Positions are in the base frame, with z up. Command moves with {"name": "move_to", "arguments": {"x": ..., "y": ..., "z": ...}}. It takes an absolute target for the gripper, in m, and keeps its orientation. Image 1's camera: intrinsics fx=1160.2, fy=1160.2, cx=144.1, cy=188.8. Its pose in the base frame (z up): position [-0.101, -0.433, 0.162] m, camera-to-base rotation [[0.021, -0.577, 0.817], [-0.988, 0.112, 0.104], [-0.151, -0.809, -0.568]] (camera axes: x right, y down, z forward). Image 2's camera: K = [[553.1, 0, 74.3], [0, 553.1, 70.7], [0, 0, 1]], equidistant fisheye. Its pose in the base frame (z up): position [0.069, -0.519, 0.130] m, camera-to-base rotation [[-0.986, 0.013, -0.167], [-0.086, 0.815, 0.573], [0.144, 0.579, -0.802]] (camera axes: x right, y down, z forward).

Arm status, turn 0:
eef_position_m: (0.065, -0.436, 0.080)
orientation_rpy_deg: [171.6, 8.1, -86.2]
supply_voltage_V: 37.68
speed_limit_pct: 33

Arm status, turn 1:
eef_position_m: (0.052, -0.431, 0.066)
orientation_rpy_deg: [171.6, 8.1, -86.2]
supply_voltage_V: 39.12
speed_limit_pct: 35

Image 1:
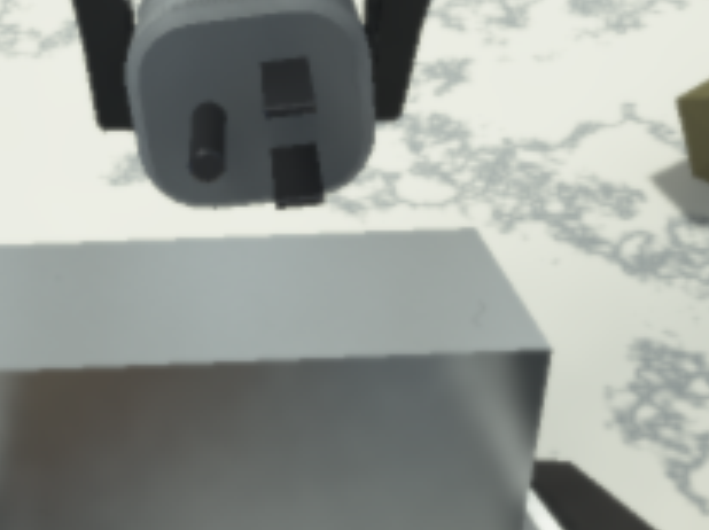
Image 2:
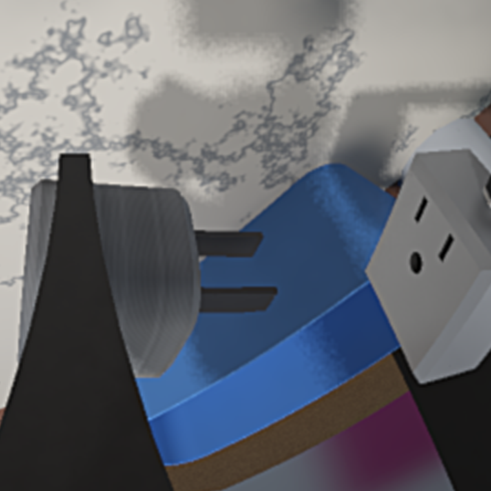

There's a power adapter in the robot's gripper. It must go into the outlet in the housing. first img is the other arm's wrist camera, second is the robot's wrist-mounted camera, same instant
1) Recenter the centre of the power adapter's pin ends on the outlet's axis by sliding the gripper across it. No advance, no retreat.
{"name": "move_to", "arguments": {"x": 0.051, "y": -0.430, "z": 0.061}}
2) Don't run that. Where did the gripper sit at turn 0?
(0.065, -0.436, 0.080)
